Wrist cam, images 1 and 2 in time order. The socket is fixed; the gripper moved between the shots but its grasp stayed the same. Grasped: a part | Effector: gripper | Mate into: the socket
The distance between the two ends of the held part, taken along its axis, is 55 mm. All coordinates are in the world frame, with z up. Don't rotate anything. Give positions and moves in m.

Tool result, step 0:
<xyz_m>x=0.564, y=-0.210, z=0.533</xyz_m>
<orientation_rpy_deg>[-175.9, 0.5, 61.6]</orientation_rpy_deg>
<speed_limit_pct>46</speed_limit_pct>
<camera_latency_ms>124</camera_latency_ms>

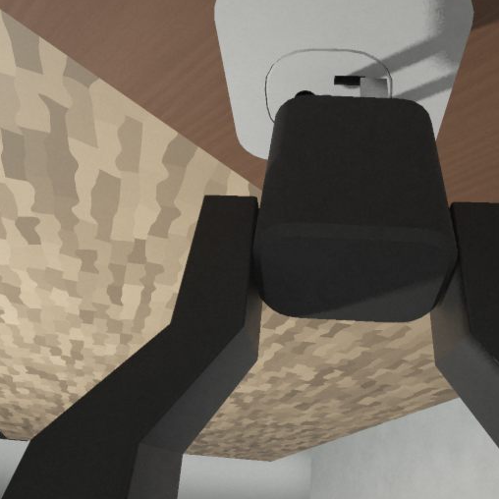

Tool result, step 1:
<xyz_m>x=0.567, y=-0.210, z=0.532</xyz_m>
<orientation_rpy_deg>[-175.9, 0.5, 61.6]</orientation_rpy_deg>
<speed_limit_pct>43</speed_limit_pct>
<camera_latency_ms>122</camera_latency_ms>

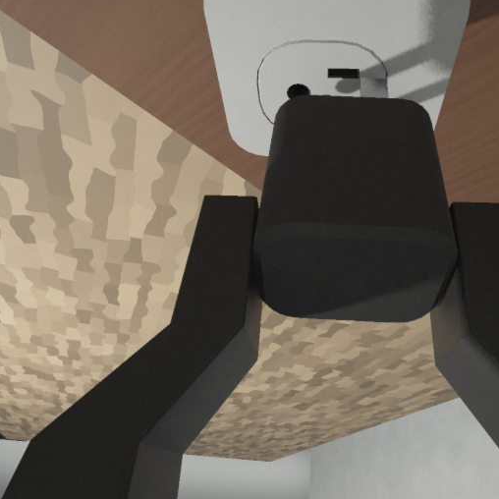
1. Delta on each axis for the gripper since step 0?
x=0.003, y=0.000, z=-0.001
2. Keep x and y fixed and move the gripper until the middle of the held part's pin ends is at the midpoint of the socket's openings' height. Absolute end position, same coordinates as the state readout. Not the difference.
x=0.567, y=-0.210, z=0.529
